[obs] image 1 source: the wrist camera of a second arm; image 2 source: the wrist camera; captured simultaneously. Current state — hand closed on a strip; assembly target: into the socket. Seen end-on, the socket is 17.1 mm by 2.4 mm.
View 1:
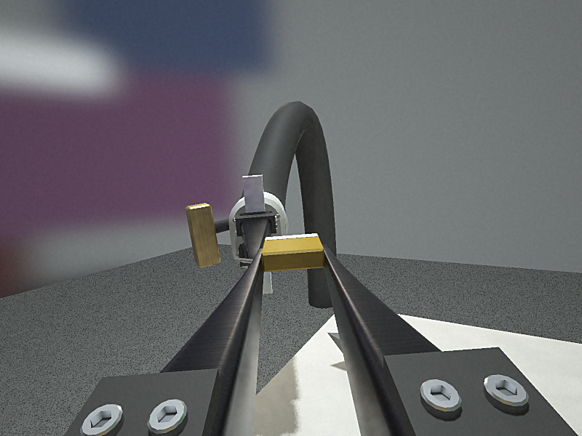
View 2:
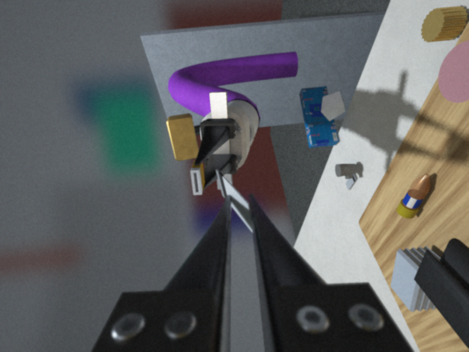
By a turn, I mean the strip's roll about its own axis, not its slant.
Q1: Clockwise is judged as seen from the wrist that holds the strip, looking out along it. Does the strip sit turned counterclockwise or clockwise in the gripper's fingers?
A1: Counterclockwise
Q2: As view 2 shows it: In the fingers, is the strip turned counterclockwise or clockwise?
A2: Counterclockwise
